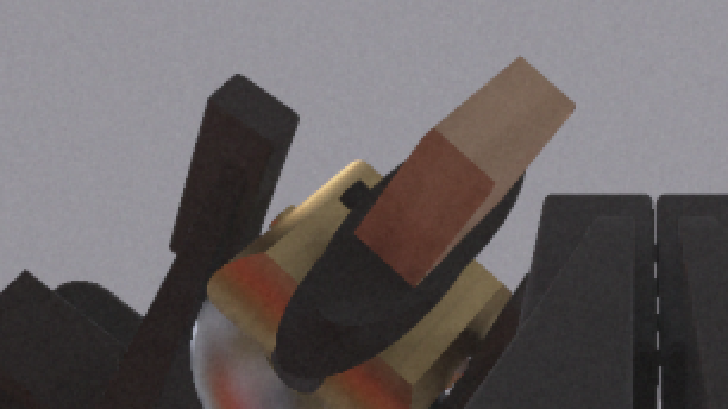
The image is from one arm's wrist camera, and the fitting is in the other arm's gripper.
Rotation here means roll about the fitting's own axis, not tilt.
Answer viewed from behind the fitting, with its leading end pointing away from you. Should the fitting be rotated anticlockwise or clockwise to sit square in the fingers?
clockwise
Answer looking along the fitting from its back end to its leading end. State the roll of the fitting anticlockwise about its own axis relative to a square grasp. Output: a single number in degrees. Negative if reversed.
4
